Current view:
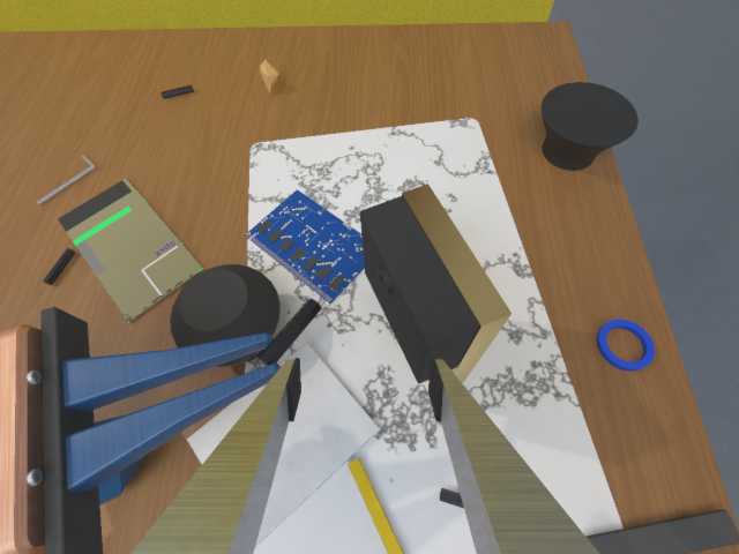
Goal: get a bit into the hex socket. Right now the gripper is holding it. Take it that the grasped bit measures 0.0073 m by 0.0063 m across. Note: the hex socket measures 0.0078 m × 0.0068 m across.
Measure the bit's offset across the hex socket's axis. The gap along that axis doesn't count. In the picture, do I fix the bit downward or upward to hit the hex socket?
Fix it downward in the picture.
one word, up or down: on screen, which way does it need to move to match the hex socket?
down
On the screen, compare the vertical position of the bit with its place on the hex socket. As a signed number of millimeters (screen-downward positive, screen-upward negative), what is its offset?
-1.7 mm
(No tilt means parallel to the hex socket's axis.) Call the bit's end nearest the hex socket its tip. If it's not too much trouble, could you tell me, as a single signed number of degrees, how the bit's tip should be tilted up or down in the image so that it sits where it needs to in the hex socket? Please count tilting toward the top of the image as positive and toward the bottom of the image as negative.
-26°
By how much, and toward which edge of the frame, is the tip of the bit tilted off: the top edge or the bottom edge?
26° toward the top edge
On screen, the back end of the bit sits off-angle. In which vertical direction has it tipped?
Down
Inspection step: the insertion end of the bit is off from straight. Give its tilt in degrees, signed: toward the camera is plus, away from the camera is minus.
-22°
